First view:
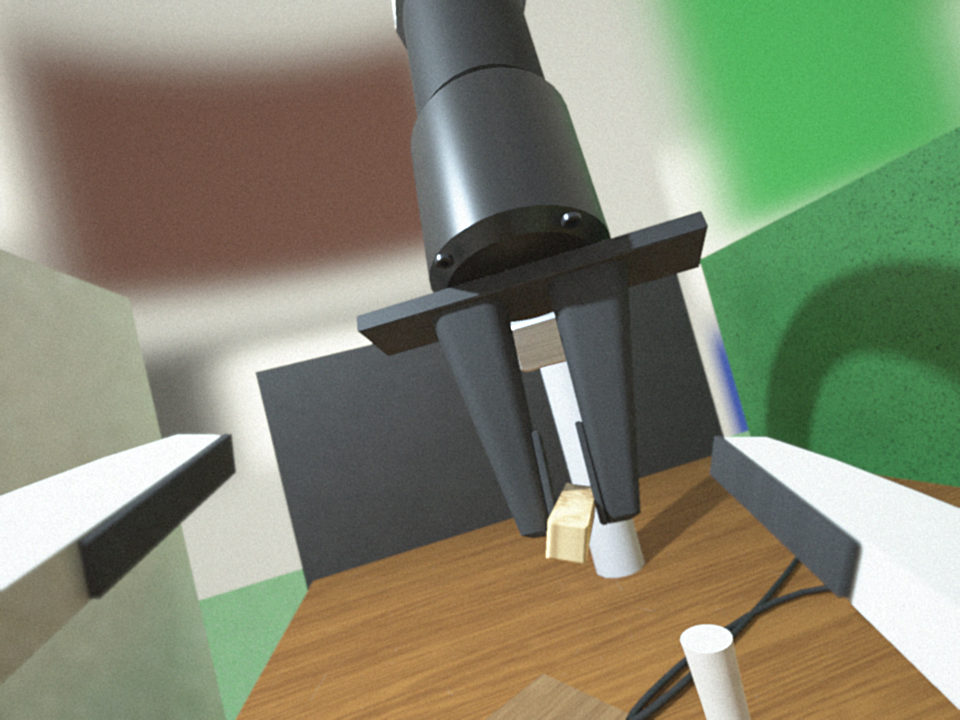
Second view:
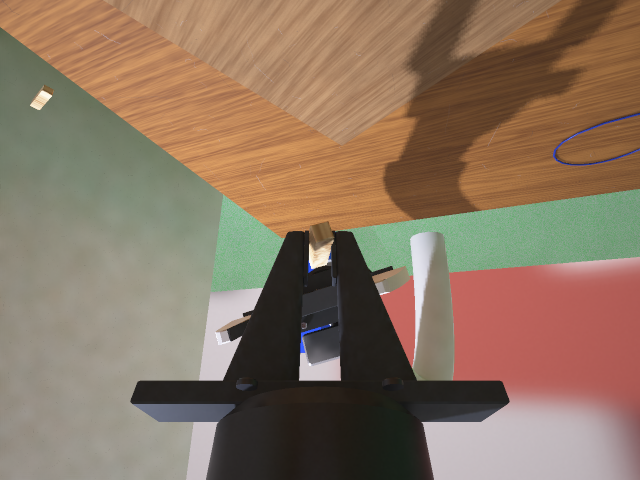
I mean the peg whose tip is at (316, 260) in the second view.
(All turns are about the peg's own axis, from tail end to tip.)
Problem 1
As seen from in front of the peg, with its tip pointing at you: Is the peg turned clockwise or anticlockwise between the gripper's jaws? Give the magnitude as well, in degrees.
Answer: clockwise, 18 degrees
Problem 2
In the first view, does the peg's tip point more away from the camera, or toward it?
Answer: toward
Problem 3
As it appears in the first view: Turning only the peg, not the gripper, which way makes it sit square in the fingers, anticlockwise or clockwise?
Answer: anticlockwise
